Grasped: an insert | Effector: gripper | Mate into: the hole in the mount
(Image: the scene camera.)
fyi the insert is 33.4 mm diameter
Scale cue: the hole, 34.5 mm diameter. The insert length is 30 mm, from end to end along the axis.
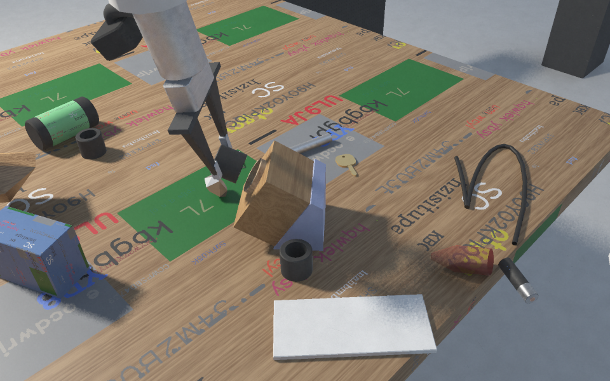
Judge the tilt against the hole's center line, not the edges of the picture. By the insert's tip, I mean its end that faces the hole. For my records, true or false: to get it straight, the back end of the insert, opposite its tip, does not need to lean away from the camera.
True

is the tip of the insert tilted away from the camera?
no

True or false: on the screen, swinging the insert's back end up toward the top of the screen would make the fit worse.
False

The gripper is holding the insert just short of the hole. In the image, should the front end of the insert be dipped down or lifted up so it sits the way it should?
down

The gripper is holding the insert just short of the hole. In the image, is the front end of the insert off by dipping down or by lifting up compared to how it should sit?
up
